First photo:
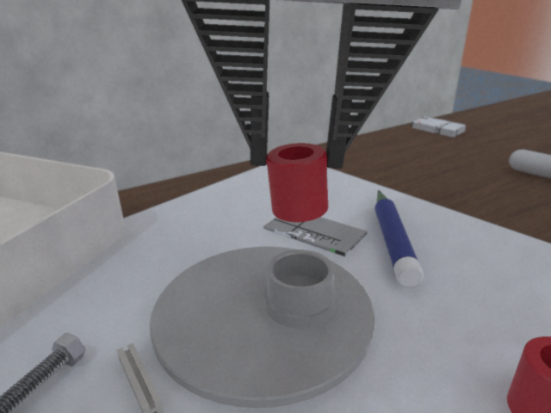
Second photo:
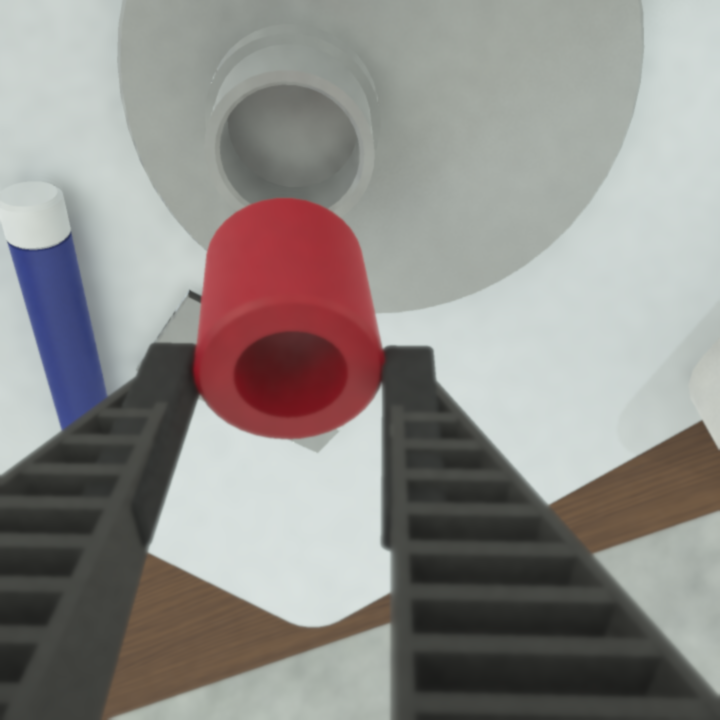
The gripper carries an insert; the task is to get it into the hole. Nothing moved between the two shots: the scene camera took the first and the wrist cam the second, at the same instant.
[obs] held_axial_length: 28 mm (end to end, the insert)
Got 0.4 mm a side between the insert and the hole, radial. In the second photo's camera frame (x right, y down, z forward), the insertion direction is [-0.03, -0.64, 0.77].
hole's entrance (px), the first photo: (300, 268)
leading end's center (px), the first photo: (300, 208)
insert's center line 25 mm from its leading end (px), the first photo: (296, 159)
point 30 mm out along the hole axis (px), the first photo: (301, 214)
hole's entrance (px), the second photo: (290, 156)
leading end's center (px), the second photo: (285, 269)
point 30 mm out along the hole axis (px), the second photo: (281, 234)
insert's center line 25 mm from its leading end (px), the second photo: (290, 363)
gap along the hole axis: 29.9 mm
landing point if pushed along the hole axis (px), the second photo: (292, 189)
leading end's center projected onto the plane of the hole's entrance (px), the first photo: (299, 260)
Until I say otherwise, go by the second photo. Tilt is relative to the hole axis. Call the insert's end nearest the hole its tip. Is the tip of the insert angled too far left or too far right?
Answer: Too far left
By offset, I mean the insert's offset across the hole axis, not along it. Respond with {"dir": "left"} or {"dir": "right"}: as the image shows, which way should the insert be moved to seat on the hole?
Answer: {"dir": "left"}
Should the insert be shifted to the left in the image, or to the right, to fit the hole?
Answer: It should be shifted to the left.
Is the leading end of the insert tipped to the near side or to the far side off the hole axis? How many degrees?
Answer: far side, 1°
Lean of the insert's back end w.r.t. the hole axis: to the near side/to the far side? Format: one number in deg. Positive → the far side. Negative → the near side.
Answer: -1
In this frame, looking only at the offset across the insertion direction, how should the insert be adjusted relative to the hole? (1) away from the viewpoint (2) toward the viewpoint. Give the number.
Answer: 2
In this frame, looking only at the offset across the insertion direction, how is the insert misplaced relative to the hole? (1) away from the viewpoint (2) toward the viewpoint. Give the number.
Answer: 1
